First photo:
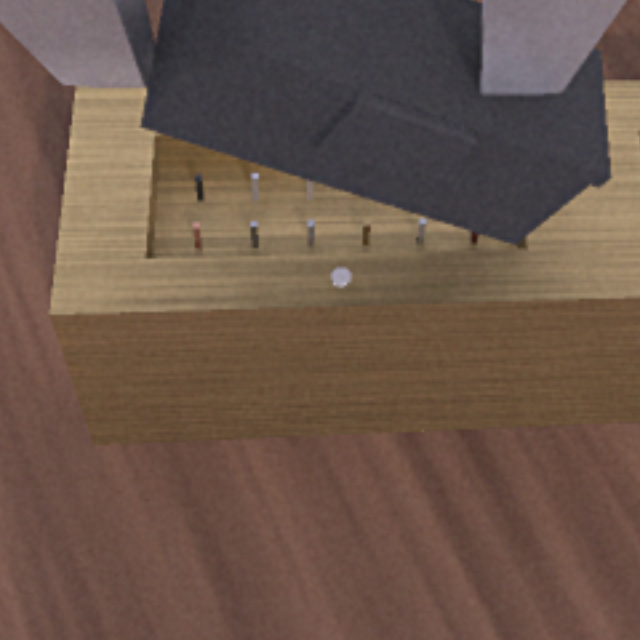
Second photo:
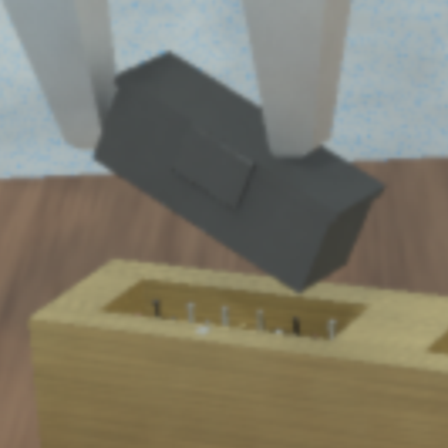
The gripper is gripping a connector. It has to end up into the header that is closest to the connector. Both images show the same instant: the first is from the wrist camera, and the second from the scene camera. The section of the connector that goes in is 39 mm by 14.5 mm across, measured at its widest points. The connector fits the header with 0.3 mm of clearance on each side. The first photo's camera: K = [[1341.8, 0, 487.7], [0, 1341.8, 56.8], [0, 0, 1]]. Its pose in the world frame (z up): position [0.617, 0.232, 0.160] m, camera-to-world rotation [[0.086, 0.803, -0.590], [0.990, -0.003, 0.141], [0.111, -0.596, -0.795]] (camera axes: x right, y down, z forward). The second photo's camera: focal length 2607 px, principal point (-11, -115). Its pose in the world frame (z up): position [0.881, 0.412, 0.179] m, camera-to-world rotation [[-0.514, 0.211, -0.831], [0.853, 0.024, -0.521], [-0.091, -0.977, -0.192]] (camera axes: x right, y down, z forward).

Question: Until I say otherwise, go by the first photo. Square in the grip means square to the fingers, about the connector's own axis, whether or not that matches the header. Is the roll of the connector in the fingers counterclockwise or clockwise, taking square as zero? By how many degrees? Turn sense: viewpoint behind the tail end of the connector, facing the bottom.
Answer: Counterclockwise, 1 degree

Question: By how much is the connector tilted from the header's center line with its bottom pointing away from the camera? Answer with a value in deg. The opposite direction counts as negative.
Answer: -1

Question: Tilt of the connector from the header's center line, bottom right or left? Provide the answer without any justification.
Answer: Left

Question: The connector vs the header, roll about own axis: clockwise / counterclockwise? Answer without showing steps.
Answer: Clockwise

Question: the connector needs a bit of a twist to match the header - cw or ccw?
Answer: ccw

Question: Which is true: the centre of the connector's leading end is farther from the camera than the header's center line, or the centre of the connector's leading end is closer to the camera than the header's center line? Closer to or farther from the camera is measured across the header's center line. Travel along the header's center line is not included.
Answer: Closer

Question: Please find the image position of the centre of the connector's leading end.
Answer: (342, 128)

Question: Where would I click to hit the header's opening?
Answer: (338, 191)

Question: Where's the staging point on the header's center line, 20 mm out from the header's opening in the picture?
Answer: (343, 83)

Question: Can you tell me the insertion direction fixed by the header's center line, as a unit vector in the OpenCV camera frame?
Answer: [-0.11, 0.60, 0.80]

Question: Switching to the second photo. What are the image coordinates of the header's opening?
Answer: (233, 308)

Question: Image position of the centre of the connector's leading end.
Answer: (217, 212)

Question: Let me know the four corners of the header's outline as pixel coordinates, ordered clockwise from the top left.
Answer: (97, 311), (142, 278), (372, 305), (332, 340)

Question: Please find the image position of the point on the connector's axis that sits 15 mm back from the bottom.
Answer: (249, 130)

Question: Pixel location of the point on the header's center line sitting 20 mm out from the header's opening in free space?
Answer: (223, 183)

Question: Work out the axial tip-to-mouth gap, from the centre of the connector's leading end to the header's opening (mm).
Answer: 16.3 mm

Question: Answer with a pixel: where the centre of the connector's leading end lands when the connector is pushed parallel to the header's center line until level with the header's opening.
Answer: (225, 314)

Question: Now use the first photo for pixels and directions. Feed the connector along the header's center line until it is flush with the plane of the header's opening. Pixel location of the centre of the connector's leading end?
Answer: (339, 213)
